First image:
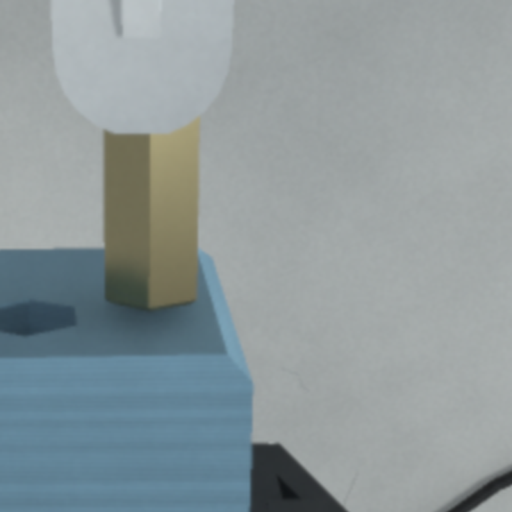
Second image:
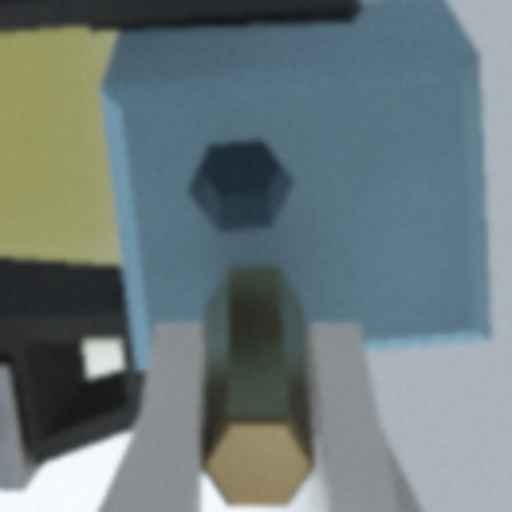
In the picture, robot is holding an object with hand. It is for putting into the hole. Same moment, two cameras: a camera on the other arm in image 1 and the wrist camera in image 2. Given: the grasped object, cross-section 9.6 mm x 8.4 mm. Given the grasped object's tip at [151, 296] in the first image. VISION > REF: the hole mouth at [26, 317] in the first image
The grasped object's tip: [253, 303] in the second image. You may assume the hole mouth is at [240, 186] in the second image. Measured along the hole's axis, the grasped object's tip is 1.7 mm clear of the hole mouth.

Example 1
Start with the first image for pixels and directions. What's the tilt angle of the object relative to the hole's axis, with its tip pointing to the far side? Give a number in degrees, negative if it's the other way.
0
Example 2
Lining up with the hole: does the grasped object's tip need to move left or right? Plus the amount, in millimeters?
Left, 12 mm
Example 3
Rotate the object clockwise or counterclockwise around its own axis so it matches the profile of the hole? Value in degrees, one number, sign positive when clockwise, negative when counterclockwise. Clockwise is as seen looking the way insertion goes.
-5
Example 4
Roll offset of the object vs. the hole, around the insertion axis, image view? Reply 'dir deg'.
cw 5
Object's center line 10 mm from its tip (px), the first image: [151, 191]
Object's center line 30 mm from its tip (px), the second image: [257, 446]
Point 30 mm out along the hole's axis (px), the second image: [241, 307]
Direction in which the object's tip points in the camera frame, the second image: [0.00, -0.37, 0.93]
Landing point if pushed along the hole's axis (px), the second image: [253, 296]
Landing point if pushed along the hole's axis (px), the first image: [151, 314]
